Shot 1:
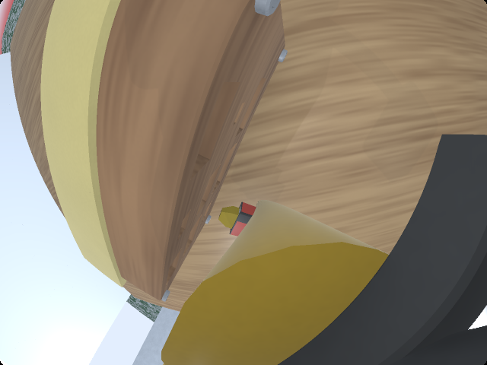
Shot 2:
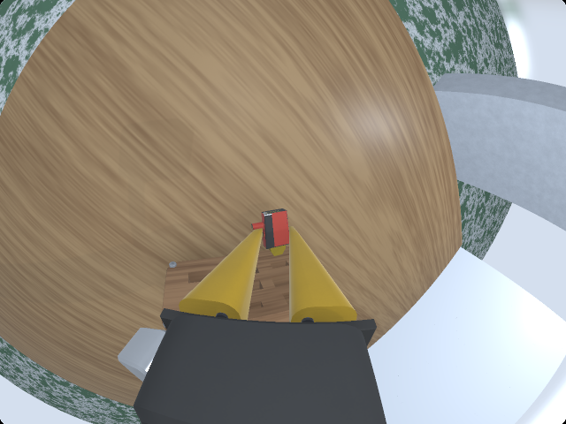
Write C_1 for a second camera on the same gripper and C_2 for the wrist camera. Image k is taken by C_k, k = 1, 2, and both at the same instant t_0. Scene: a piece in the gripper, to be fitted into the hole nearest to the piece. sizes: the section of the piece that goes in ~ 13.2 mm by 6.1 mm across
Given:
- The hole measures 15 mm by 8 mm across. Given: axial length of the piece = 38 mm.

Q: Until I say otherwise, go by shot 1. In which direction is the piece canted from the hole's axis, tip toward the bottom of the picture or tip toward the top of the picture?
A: down
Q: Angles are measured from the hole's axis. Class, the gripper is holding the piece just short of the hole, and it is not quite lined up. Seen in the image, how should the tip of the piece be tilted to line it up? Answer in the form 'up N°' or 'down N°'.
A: up 9°
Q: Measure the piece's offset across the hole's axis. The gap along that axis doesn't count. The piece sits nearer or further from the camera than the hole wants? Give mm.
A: Further, 2.3 mm.
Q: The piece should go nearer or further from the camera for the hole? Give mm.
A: Nearer, 2.3 mm.
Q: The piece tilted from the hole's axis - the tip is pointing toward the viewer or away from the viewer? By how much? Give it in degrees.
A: 4 deg toward
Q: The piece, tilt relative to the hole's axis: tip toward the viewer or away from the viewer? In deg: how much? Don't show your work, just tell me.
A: 4 deg toward
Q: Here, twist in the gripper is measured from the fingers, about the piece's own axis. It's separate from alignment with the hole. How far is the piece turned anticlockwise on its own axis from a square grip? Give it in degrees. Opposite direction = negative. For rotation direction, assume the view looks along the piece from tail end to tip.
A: 24
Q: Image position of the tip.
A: (220, 213)
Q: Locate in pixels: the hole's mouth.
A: (206, 212)
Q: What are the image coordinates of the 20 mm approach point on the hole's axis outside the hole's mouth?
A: (236, 227)
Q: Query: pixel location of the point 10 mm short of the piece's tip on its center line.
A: (236, 218)
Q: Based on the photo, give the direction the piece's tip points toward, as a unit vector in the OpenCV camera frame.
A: [-0.94, -0.32, -0.13]
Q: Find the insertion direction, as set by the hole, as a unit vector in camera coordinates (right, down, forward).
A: [-0.90, -0.44, -0.02]
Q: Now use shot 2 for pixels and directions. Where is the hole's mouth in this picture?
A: (279, 264)
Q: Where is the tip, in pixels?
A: (277, 254)
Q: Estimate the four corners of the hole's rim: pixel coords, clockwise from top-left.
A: (269, 262), (286, 260), (289, 265), (272, 268)
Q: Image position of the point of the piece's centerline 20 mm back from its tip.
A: (275, 232)
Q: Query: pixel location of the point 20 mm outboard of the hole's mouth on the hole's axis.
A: (280, 244)
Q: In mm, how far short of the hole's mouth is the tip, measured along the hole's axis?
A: 7.6 mm
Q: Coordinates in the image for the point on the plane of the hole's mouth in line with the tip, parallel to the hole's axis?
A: (277, 261)
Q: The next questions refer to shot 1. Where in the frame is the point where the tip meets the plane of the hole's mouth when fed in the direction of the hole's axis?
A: (208, 208)
